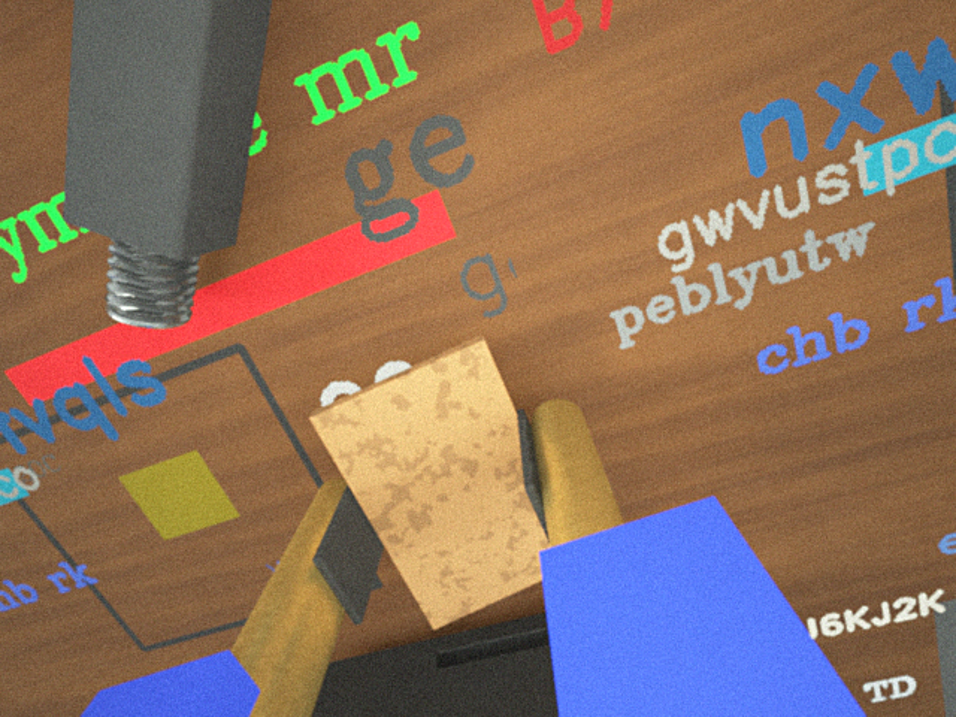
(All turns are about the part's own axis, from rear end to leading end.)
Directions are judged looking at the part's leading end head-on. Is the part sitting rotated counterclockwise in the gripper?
no

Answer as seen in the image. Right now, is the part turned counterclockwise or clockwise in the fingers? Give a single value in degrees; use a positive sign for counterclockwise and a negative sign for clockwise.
+10

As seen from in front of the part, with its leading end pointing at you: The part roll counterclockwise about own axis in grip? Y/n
no

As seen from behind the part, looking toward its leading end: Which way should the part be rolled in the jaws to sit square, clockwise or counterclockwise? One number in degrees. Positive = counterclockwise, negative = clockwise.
-10
